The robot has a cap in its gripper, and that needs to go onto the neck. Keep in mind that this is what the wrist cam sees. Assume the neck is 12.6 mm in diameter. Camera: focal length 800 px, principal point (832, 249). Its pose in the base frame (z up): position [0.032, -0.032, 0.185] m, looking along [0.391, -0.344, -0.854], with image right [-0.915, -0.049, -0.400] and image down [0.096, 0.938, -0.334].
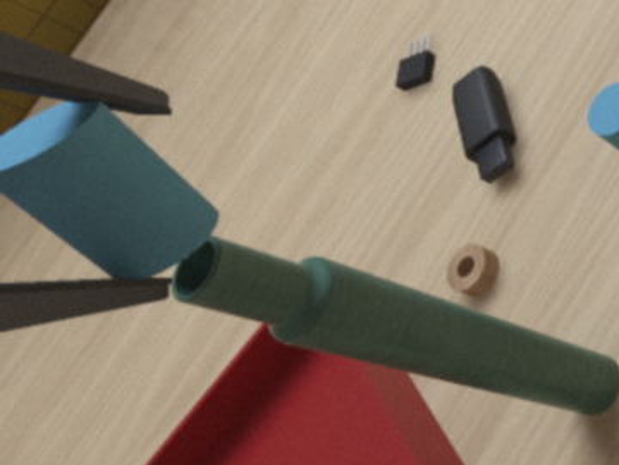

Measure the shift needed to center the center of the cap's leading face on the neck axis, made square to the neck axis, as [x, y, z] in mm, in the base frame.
[5.1, 1.3, 0.0]

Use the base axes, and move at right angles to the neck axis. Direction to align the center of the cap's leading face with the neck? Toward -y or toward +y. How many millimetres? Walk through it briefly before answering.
Move toward the bottom of the picture ≈ 2.5 mm, along [0.25, 0.97, 0.00]
Move away from the viewer ≈ 4.6 mm, along [0.97, -0.25, 0.00]
y: 2.5 × 0.97 + 4.6 × -0.25 = 1.3 mm
Answer: 1.3 mm +y

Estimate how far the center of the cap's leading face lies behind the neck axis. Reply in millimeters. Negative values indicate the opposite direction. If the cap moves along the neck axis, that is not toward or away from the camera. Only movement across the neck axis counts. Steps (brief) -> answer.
Leading end at (167, 243), neck at (194, 267)
Gap along the axis ≈ 7.3 mm
Pushed straight on, it lands at (214, 258)
Its miss has a component of 13.9 px toward the viewer
Scale that way ≈ 3.03 px/mm
Offset = 13.9 / 3.03 = 4.6 mm
Answer: -4.6

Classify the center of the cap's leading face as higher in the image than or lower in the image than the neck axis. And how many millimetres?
2.5 mm higher

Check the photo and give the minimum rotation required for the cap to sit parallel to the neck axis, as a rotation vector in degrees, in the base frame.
[-23, 7, 0]

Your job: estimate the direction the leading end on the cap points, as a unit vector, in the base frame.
[0.11, 0.39, -0.91]

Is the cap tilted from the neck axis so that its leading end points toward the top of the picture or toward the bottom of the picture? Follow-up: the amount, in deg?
24° down

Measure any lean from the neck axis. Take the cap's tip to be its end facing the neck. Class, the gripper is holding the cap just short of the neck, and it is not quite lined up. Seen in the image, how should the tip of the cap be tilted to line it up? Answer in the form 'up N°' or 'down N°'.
up 24°

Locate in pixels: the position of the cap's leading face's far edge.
(142, 236)

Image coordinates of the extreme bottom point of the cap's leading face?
(119, 282)

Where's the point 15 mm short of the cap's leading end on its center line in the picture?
(87, 176)

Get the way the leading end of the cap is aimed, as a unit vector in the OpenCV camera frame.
[0.24, 0.68, 0.69]

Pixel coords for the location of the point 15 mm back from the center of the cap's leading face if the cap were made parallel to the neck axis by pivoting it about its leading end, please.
(57, 209)

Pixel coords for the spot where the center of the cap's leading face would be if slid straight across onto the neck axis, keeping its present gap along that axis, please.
(147, 253)
